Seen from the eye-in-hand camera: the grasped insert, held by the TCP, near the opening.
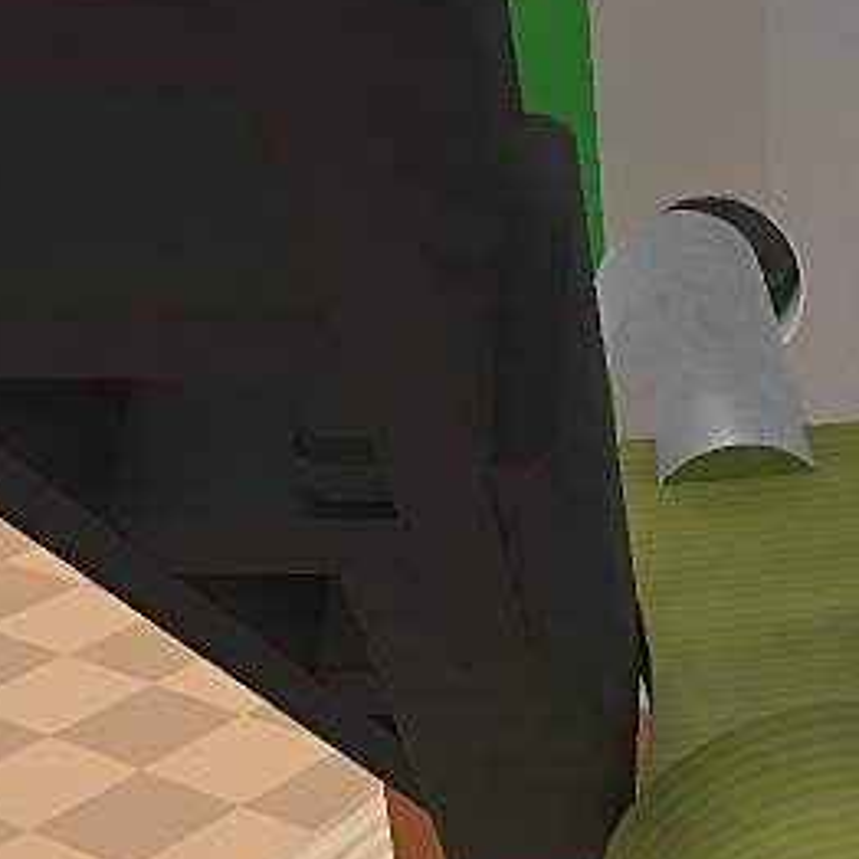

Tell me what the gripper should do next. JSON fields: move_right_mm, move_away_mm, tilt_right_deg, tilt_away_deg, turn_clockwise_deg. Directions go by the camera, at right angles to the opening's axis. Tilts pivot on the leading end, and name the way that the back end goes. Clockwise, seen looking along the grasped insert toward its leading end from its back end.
{"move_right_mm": 1.8, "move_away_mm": 2.3, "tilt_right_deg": -13, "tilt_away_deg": -13, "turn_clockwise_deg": 0}
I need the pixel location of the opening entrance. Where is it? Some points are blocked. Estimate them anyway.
(713,288)
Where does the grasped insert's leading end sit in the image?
(677,284)
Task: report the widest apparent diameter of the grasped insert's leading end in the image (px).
159 px
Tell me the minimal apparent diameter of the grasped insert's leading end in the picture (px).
142 px
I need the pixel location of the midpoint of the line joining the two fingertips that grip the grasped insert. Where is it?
(802,751)
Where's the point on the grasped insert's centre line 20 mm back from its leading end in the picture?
(740,532)
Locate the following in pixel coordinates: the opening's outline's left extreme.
(626,272)
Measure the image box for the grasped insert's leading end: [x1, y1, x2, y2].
[598, 210, 755, 354]
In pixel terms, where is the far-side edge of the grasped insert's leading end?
(663,354)
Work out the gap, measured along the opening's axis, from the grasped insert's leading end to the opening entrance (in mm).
9 mm
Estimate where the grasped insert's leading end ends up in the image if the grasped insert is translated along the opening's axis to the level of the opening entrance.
(686,238)
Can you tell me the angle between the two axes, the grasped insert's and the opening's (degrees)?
18°
